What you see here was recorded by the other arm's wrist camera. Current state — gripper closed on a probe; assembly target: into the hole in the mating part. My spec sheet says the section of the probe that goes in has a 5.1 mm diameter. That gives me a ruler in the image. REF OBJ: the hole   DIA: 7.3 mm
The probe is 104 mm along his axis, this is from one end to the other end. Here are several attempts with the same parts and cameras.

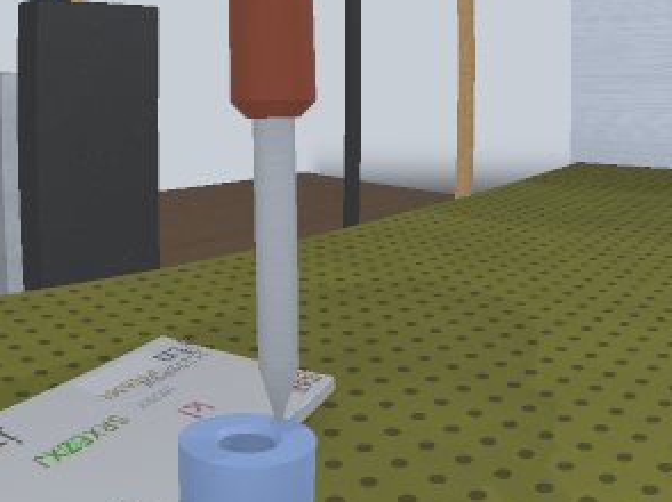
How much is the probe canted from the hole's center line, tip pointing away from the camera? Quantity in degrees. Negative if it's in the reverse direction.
+2

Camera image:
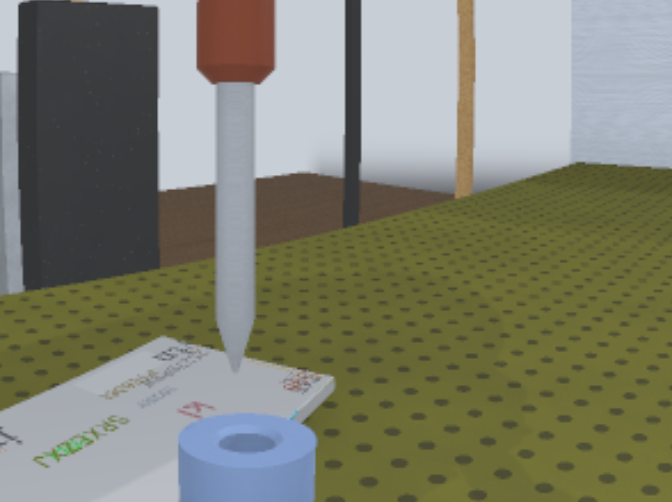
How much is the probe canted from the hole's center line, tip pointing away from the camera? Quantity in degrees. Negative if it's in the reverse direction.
0

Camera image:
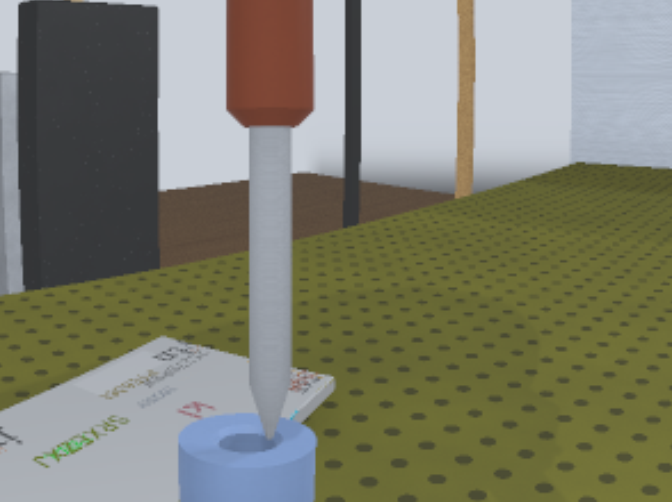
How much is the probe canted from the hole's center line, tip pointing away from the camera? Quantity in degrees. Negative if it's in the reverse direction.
-1

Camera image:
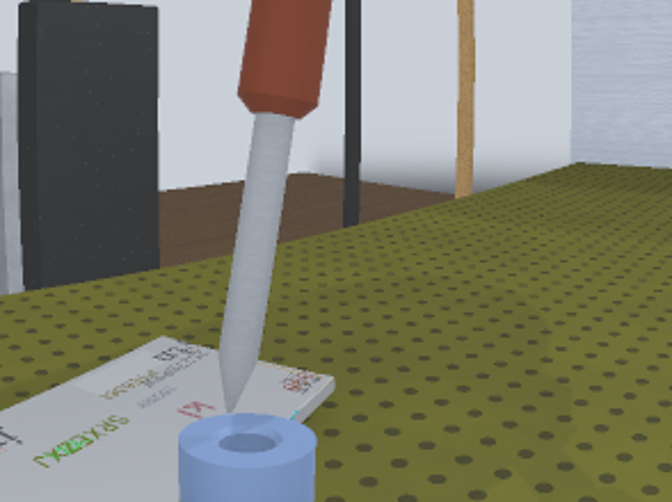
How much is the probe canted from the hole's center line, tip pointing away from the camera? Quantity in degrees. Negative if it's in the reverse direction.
-3

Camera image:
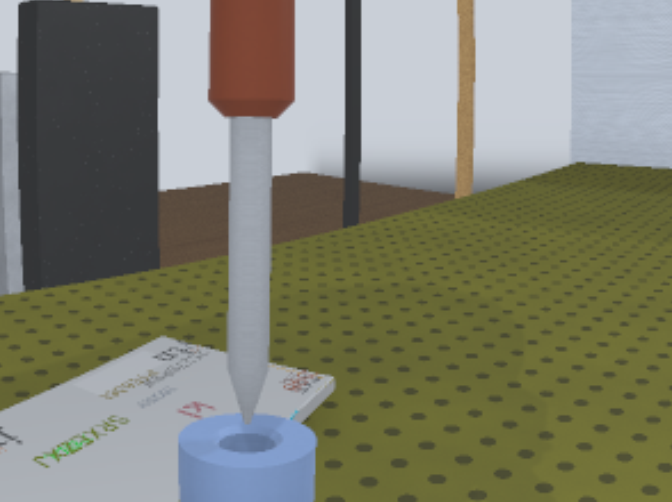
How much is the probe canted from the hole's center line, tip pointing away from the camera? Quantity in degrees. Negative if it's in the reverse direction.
0

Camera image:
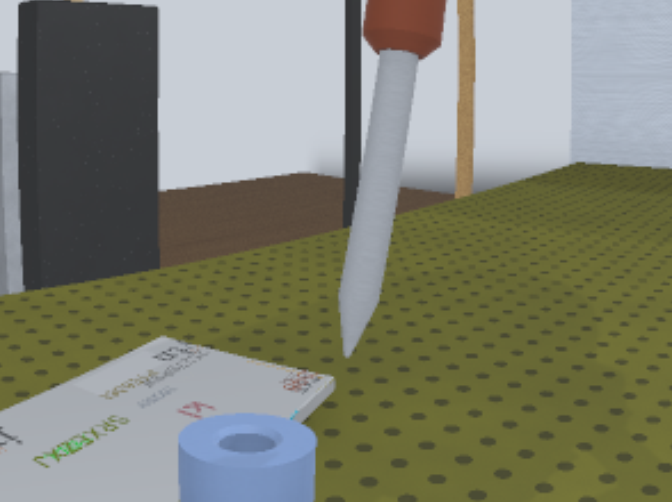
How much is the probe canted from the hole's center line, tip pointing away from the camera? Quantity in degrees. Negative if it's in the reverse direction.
-4

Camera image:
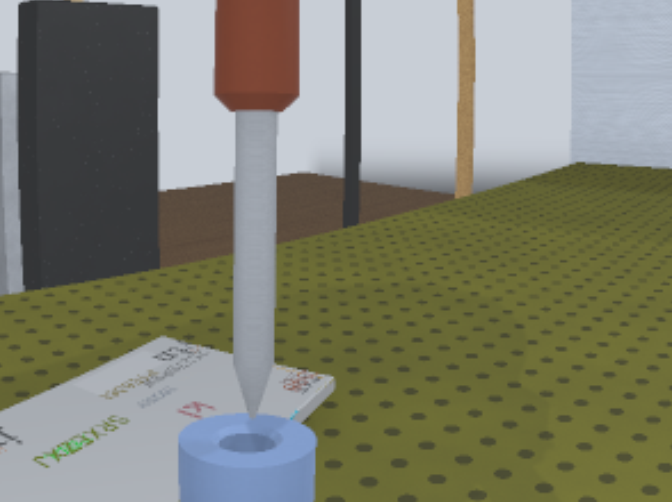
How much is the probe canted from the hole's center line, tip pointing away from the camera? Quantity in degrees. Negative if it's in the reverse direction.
0

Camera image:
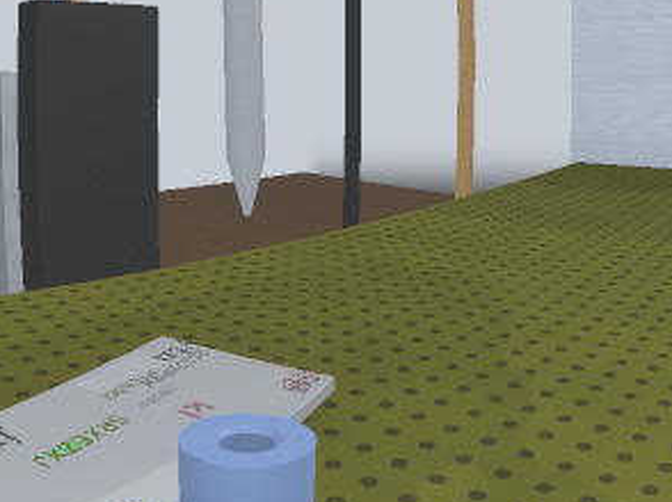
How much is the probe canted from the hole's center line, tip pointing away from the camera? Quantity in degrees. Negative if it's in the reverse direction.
+1
